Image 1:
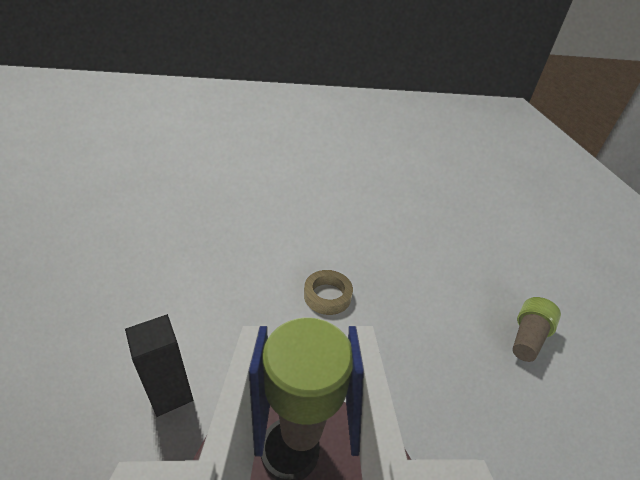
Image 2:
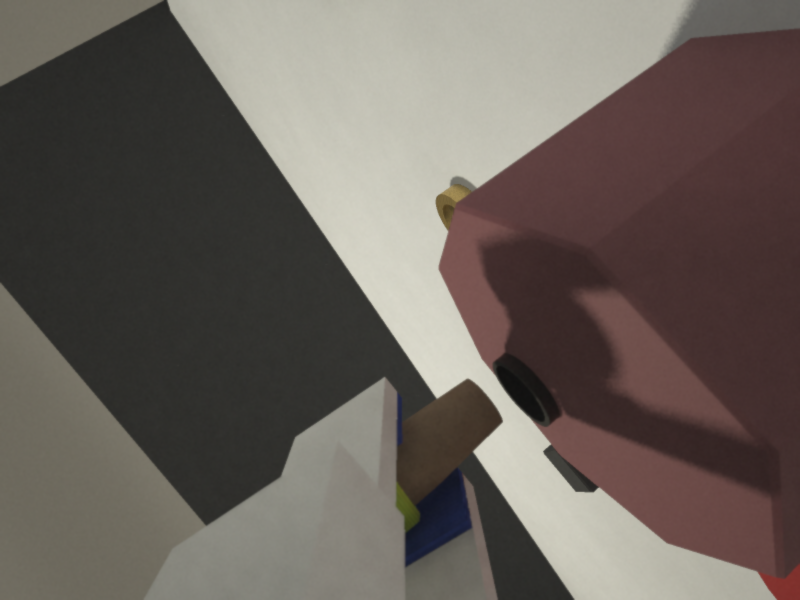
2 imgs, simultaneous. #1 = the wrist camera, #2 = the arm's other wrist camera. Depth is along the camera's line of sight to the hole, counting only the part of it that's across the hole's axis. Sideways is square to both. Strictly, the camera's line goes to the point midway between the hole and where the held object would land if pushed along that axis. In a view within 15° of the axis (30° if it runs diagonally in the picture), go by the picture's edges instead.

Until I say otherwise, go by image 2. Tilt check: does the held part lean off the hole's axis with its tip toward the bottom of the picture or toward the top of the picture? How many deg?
0°
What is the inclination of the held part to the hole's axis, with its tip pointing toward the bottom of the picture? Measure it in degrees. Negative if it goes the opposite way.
0
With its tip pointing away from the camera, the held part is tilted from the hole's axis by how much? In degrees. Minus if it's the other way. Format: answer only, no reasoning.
0
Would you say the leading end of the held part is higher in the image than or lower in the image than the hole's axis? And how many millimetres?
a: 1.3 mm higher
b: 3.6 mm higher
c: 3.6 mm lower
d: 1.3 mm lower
b
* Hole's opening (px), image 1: (290, 446)
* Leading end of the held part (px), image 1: (301, 429)
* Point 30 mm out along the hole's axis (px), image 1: (293, 395)
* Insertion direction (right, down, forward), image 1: [-0.07, 0.76, 0.64]
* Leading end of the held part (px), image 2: (484, 400)
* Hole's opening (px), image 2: (519, 393)
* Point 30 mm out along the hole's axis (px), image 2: (410, 483)
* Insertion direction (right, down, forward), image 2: [0.79, -0.58, 0.20]
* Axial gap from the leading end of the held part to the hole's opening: 7.0 mm
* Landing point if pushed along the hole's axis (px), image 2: (508, 381)
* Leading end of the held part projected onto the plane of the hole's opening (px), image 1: (300, 439)
